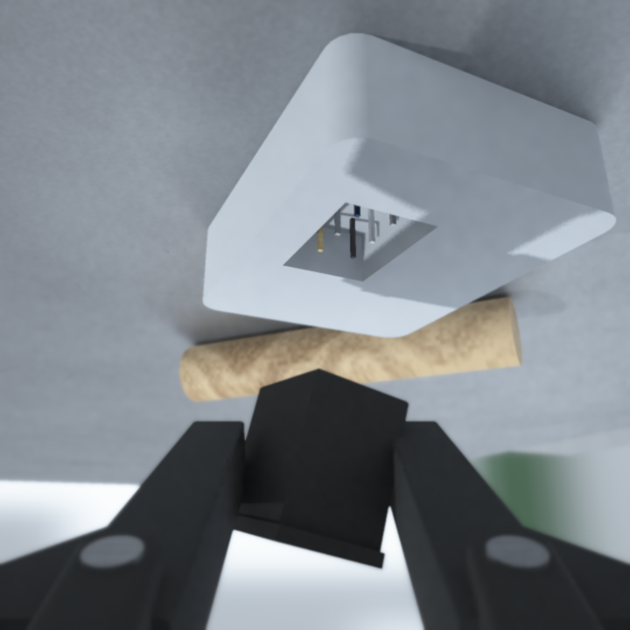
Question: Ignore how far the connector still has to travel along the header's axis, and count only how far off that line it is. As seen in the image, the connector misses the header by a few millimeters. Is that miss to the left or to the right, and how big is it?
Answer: To the left, 4 mm
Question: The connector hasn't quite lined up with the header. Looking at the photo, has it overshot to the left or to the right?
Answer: It has overshot to the left.
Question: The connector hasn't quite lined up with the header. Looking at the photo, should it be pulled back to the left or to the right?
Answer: It should be pulled back to the right.
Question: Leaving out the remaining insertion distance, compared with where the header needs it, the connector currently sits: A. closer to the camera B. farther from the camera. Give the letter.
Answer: B
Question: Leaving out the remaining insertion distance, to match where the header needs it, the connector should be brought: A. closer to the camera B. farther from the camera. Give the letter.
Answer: A
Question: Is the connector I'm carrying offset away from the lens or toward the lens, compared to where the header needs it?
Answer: It's offset away from the lens.
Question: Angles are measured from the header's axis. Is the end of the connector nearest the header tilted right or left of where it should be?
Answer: right
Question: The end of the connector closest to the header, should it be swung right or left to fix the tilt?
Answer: It should be swung left.
